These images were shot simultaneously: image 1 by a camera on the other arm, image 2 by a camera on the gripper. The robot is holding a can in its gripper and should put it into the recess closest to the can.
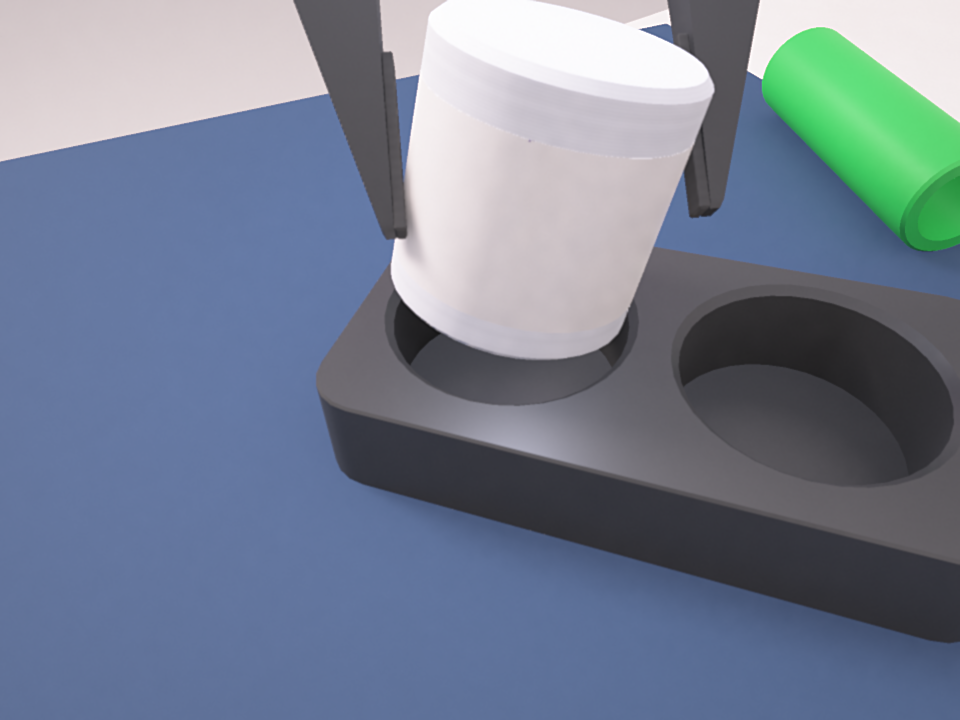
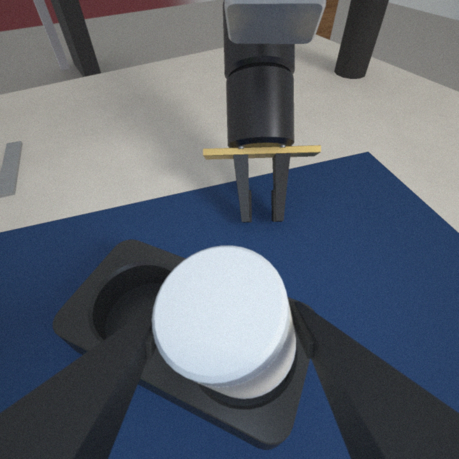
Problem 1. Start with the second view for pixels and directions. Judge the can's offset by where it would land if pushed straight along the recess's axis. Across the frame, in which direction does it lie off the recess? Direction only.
right
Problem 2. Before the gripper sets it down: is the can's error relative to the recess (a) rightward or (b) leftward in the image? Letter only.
a
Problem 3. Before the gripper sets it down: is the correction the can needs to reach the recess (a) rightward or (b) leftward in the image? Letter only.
b
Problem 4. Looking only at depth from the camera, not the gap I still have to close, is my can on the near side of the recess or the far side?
It's on the far side.
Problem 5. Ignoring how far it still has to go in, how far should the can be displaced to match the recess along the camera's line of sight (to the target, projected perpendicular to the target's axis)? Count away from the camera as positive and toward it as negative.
-1 mm
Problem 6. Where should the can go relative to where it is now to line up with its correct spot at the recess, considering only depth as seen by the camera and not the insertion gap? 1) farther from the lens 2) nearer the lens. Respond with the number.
2
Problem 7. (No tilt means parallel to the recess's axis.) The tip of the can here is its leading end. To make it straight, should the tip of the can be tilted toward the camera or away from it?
The tip should be tilted 8° toward the camera.
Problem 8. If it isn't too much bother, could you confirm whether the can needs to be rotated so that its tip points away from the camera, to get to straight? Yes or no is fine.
No
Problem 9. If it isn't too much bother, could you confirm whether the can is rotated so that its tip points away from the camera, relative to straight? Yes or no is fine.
Yes
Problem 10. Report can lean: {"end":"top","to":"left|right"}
{"end":"top","to":"left"}
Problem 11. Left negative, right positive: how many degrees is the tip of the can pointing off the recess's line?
13°
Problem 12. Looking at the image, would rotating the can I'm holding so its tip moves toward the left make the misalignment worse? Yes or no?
No
